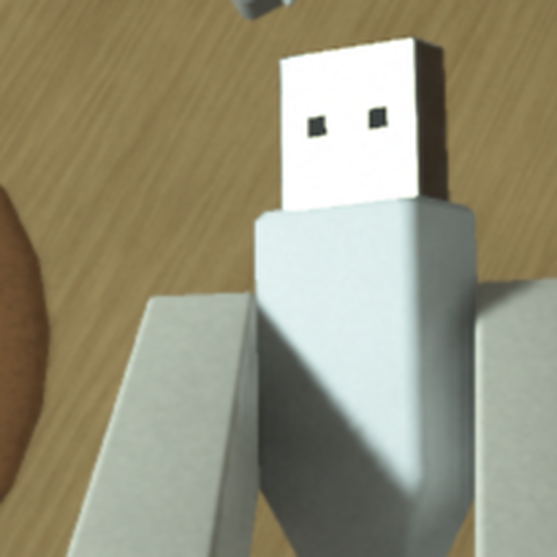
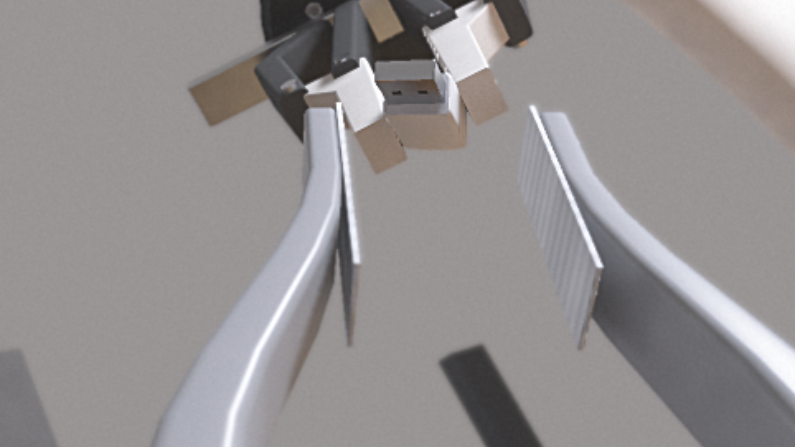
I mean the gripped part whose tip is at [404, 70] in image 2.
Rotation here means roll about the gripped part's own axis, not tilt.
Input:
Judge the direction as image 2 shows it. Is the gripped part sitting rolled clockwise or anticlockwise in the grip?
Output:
Clockwise
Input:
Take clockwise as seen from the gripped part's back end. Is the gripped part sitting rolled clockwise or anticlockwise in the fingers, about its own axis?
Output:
Anticlockwise
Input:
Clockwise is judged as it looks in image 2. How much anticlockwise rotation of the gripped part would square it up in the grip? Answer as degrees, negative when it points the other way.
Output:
27
